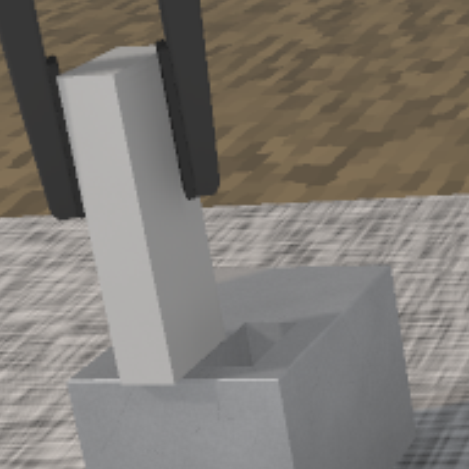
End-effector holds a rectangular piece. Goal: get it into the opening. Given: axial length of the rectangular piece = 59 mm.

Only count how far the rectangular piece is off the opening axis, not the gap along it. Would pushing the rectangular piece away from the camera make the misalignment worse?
No
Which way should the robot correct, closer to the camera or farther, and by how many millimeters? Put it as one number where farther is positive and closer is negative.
+3 mm
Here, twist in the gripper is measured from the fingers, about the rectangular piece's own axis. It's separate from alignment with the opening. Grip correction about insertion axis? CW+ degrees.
-31°
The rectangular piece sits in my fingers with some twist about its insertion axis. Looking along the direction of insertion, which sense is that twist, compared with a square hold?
Clockwise
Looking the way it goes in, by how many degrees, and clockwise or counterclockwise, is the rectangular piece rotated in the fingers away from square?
It's rotated 31° clockwise away from square.
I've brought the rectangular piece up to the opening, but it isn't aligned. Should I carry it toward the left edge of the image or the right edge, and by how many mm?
The right edge, 14 mm
